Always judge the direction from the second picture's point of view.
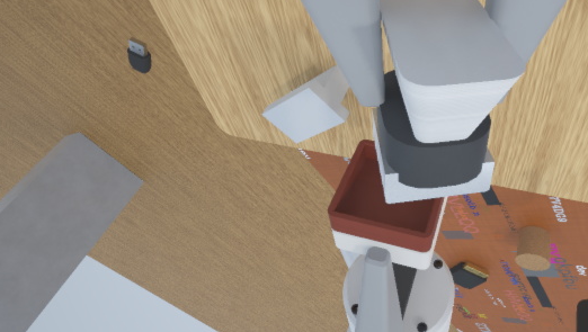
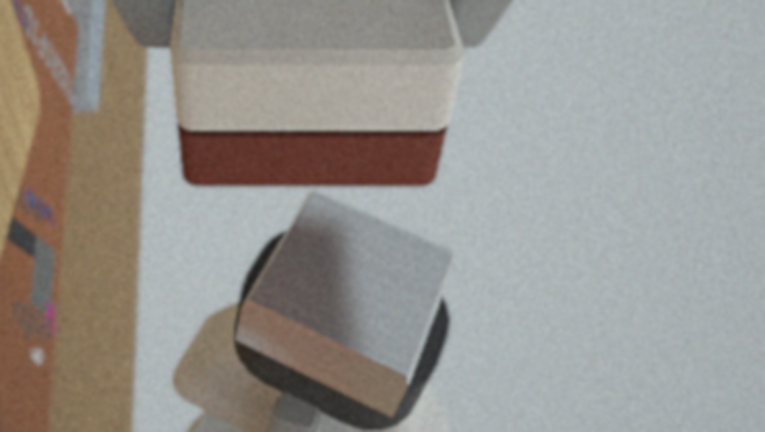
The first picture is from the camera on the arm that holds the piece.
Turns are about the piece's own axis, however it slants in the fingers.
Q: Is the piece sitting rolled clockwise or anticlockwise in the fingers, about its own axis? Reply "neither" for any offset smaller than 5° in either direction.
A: clockwise
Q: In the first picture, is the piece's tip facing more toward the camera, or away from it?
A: away
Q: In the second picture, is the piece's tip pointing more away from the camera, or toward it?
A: toward
